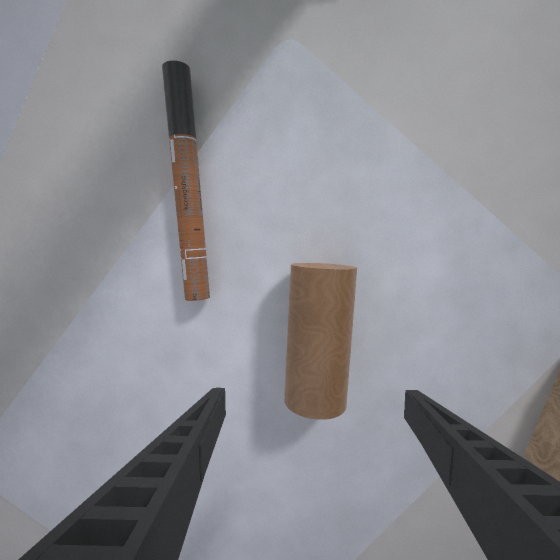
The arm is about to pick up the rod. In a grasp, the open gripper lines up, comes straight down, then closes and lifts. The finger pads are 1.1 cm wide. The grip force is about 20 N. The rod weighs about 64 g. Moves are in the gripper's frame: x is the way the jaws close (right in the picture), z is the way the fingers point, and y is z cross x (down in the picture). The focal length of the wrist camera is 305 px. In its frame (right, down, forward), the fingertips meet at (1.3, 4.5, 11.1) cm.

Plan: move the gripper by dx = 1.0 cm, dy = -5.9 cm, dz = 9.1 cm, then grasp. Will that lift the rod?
No

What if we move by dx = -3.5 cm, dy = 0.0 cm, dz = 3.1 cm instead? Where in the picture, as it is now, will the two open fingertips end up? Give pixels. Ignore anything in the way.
(165, 365) and (303, 367)

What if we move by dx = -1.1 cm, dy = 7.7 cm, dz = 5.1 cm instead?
(228, 482) and (343, 484)

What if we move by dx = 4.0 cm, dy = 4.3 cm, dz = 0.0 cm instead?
(332, 508) and (504, 511)

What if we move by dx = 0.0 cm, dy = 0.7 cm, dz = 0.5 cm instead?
(228, 411) and (398, 413)
